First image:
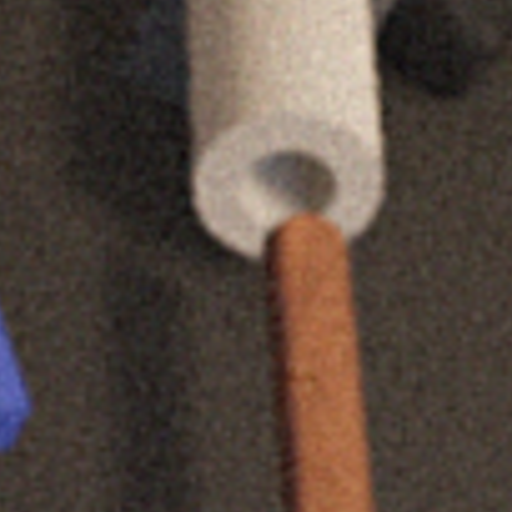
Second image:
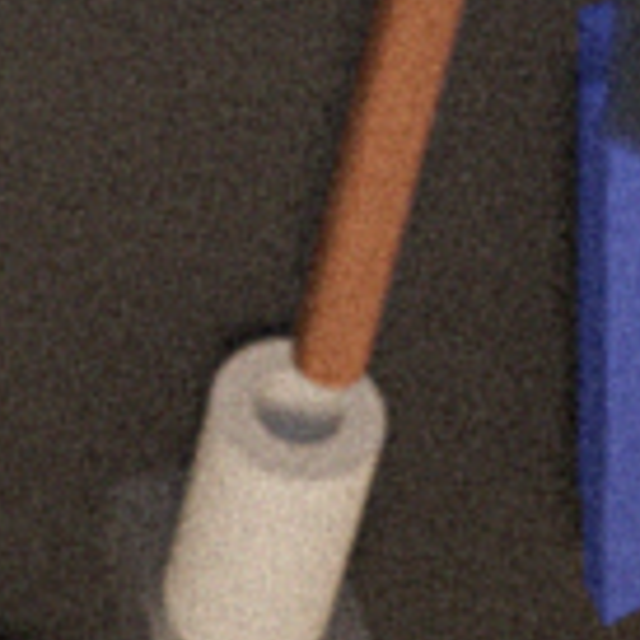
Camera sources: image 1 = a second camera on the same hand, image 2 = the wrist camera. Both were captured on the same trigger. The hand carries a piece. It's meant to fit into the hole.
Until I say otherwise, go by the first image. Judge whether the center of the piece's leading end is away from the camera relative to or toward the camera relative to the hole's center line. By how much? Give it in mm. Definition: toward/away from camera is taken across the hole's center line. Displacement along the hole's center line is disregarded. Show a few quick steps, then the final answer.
The first image: tip at (303, 246), hole at (288, 189)
The second image: tip at (328, 357), hole at (299, 408)
Let g be the gap along the axis, d the offset away from the first image's camera, and s the offset to the right in the first image
s ≈ 1.3 mm
In the first image it looks 5.3 mm out along the axis: 0.72 g + 0.7 d = 5.3
In the second image it looks 1.6 mm across the axis (right is positive): -0.87 d - 0.48 s = 1.6
Solving: g = 9.8 mm, d = -2.6 mm
=> 2.6 mm toward

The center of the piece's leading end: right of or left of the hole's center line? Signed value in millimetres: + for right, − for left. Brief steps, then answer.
Tip at (303, 246), hole at (288, 189)
Gap along the axis ≈ 9.9 mm
Pushed straight in, it lands at (299, 169)
Its miss has a component of 12.0 px right
Scale that way ≈ 9.48 px/mm
Offset = 12.0 / 9.48 = 1.3 mm
=> +1.3

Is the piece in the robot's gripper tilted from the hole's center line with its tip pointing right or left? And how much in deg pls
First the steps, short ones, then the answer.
Tip at (303, 246)
20 mm back along its center line: (318, 411)
If it were straight, that would be at (313, 409)
The difference has a component of 4.7 px right
At about 10.09 px/mm, that's 4.7 / 10.09 = 0.5 mm
Its rear end leans asin(0.5 / 20) = 1° that way, so its tip points left
=> 1 degree left
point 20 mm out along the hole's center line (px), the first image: (297, 345)
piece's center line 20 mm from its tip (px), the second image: (366, 208)
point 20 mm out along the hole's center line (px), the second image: (339, 264)
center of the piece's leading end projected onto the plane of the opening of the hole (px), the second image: (308, 428)

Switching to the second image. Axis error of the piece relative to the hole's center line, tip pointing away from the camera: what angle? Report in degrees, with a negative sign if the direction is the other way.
+1
